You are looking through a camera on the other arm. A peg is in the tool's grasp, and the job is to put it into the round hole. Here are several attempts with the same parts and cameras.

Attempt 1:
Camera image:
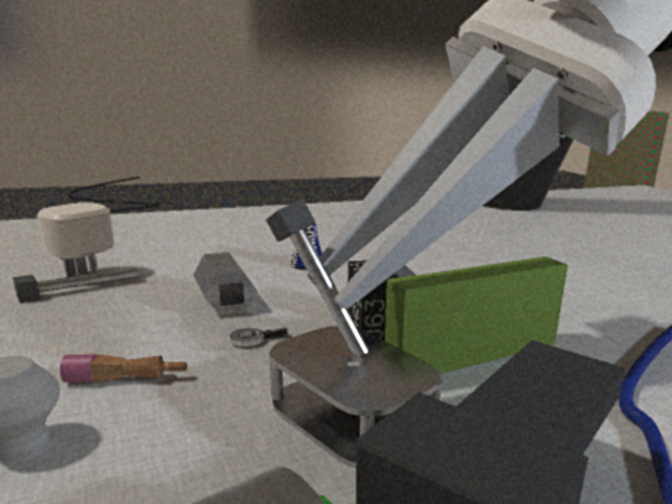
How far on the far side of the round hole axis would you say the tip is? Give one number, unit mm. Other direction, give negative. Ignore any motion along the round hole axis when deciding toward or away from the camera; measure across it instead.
+3
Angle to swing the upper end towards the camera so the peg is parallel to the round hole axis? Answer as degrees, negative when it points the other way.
+15
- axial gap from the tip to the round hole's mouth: 2 mm

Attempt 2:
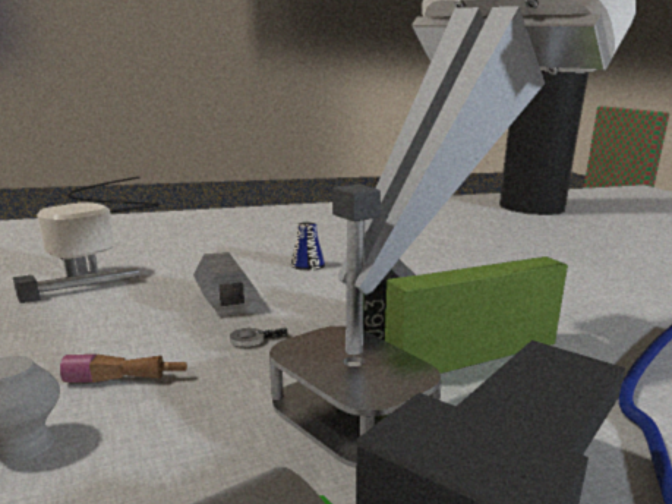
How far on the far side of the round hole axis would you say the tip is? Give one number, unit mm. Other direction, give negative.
0
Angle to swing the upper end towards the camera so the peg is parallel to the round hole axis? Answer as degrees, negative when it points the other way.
0
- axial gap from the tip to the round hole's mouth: 4 mm

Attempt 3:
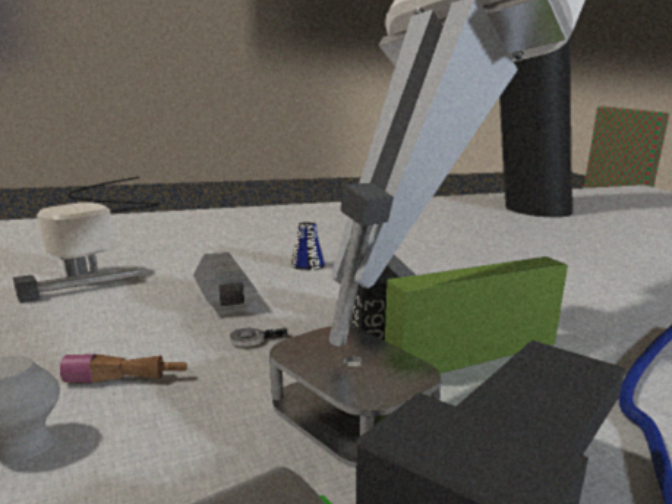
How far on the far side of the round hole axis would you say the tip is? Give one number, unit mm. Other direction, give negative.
+3
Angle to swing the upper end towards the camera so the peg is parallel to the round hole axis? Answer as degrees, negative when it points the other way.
-10
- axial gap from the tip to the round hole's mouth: 7 mm

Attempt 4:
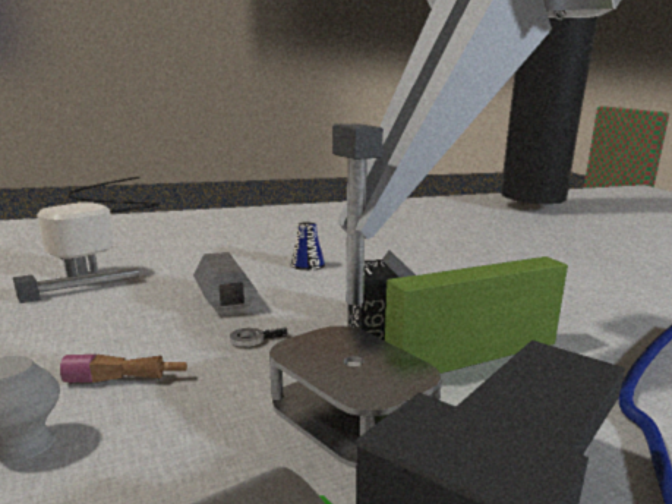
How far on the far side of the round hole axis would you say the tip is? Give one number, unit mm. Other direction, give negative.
0
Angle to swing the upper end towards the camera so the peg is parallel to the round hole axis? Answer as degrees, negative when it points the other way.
0
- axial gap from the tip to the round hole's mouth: 25 mm

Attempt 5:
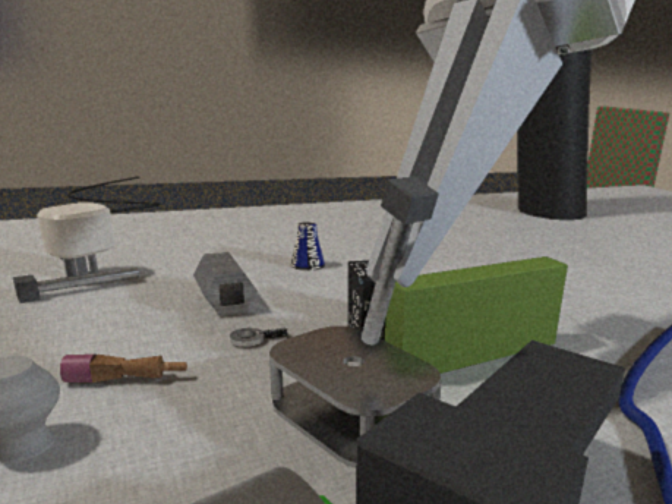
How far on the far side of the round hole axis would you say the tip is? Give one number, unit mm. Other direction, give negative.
-6
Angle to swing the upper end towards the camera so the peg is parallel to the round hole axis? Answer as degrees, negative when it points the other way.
-14
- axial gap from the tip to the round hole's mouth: 13 mm

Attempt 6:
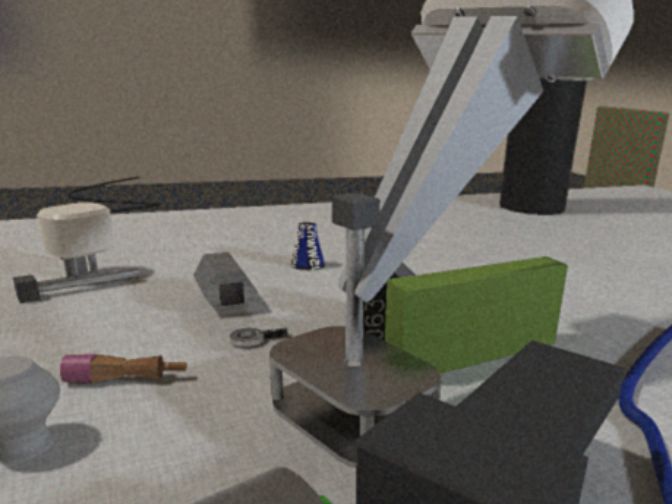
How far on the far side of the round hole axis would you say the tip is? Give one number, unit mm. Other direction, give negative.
0
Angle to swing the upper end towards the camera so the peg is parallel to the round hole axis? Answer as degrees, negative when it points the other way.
0
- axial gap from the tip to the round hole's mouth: 1 mm

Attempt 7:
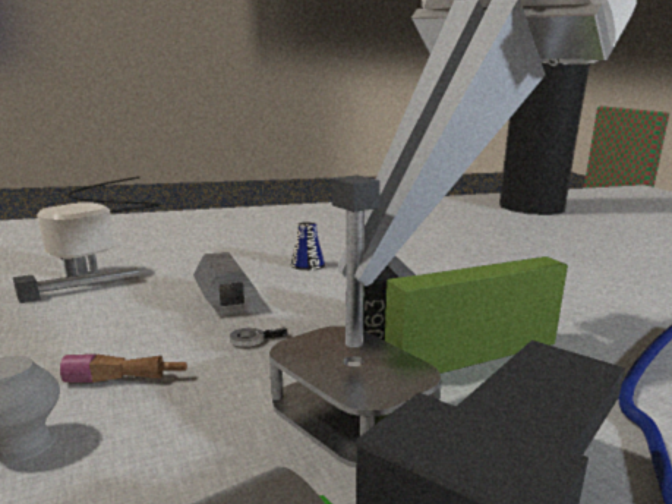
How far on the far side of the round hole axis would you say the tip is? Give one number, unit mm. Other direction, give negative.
0
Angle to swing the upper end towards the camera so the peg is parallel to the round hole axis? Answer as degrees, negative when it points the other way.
0
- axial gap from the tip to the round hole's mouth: 8 mm

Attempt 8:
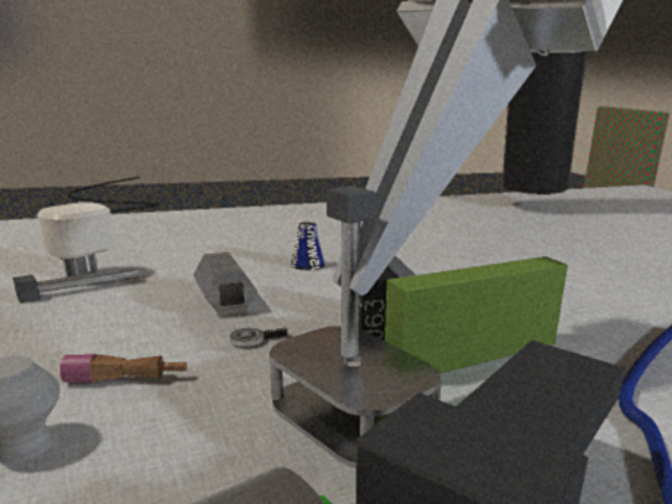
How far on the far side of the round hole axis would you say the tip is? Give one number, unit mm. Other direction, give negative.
-1
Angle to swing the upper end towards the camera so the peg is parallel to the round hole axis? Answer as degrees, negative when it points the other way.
0
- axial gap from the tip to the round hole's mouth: 4 mm
